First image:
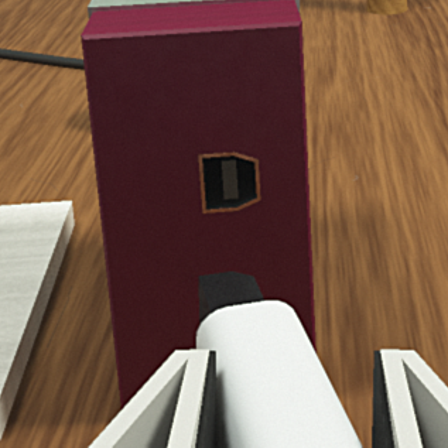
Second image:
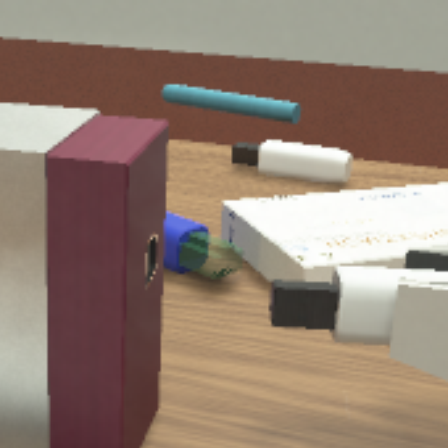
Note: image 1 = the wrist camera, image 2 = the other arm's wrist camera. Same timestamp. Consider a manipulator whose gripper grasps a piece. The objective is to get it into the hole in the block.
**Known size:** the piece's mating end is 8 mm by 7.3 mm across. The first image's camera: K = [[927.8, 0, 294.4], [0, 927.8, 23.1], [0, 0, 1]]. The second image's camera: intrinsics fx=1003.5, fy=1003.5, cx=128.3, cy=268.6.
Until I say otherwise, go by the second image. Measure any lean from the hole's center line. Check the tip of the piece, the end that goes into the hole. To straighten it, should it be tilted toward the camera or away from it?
Away from it

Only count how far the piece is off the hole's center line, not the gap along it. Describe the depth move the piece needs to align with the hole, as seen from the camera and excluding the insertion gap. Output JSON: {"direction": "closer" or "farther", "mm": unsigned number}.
{"direction": "closer", "mm": 1}

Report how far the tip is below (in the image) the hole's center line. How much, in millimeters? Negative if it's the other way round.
5

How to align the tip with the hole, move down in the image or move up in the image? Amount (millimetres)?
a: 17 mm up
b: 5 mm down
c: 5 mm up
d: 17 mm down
c

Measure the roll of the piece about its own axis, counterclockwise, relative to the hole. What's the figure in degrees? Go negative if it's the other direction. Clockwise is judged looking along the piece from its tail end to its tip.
-3

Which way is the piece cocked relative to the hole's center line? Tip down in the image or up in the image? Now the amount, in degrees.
Down, 3°

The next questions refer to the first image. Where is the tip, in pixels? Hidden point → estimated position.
(226, 298)

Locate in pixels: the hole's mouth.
(230, 182)

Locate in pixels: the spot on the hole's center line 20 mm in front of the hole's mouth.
(232, 244)

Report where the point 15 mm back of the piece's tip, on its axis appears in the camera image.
(252, 366)

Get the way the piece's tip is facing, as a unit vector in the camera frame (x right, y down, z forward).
[-0.27, -0.26, 0.93]

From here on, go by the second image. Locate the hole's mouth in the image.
(151, 258)

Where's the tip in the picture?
(271, 300)

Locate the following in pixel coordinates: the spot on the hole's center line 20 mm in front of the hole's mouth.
(252, 269)

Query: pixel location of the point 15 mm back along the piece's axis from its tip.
(350, 304)

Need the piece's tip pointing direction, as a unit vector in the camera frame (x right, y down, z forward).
[-1.00, -0.06, 0.04]

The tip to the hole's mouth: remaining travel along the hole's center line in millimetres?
24 mm

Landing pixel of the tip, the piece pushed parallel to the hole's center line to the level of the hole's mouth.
(149, 285)

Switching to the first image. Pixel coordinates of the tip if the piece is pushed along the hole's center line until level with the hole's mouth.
(224, 214)

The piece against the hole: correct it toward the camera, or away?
toward the camera

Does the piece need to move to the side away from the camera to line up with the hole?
No

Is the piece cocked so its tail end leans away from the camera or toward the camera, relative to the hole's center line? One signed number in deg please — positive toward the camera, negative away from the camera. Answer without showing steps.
-1
